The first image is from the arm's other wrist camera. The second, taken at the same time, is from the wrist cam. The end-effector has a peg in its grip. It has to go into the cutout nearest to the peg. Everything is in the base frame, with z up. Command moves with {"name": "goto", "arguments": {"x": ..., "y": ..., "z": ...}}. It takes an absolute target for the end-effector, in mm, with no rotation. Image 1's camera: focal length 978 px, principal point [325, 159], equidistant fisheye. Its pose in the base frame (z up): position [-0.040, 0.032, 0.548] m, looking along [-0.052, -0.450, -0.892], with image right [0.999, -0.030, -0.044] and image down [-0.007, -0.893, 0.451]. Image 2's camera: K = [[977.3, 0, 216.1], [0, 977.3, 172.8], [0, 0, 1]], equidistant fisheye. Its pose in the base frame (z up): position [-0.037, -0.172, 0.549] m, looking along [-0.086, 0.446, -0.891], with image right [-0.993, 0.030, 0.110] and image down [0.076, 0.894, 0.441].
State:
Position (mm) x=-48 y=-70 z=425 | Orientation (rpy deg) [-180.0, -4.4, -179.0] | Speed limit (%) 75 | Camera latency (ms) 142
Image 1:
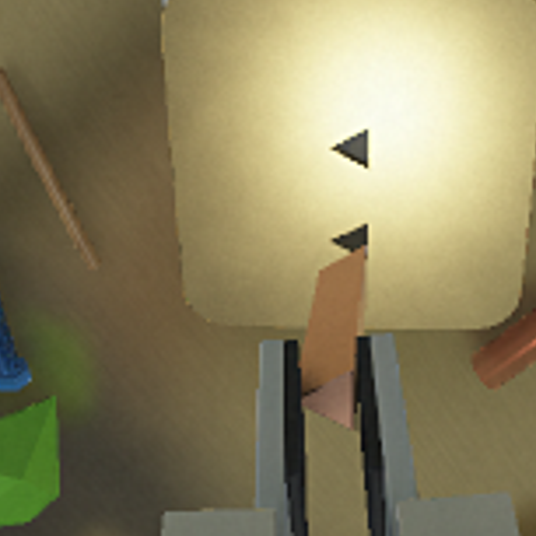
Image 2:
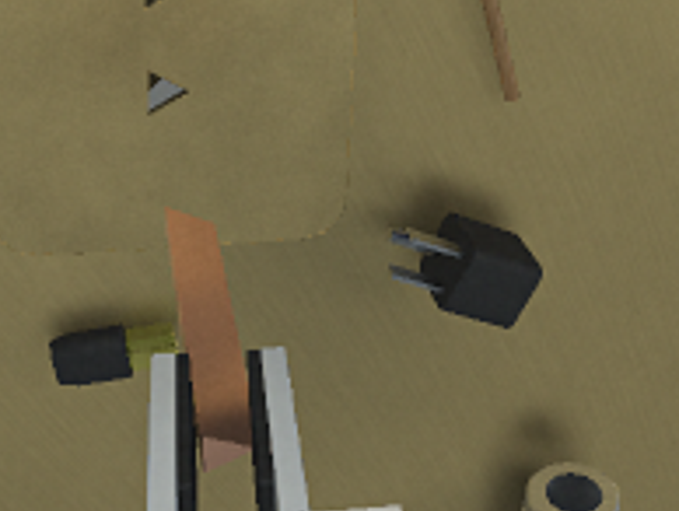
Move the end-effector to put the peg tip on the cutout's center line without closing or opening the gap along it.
{"name": "goto", "arguments": {"x": -48, "y": -73, "z": 425}}
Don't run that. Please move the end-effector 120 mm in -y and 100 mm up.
{"name": "goto", "arguments": {"x": -48, "y": -190, "z": 525}}
